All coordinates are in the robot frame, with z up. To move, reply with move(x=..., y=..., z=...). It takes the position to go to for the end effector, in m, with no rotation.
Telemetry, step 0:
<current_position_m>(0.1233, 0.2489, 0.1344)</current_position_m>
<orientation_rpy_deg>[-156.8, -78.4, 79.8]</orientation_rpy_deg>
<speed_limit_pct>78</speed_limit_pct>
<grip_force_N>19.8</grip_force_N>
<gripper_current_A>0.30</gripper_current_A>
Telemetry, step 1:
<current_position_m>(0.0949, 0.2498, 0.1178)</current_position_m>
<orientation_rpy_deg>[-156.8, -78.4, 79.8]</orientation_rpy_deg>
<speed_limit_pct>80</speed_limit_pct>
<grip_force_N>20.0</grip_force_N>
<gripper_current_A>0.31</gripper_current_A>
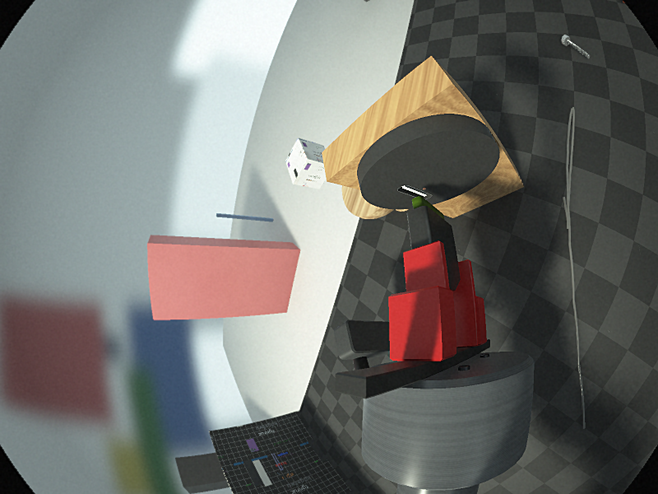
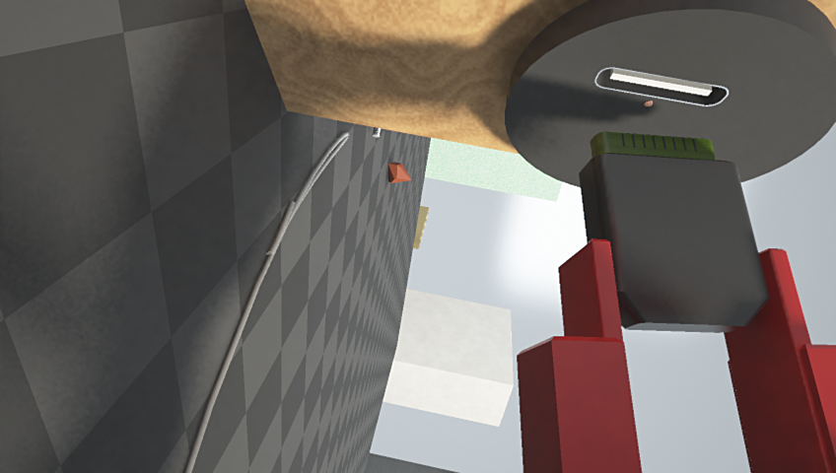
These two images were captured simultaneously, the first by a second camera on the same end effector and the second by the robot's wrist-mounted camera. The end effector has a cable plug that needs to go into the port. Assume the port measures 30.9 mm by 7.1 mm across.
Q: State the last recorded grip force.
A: 20.0 N
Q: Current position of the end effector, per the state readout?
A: (0.0949, 0.2498, 0.1178)
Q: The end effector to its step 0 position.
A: move(x=0.1233, y=0.2489, z=0.1344)
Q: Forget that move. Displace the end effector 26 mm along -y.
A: move(x=0.0949, y=0.2238, z=0.1178)
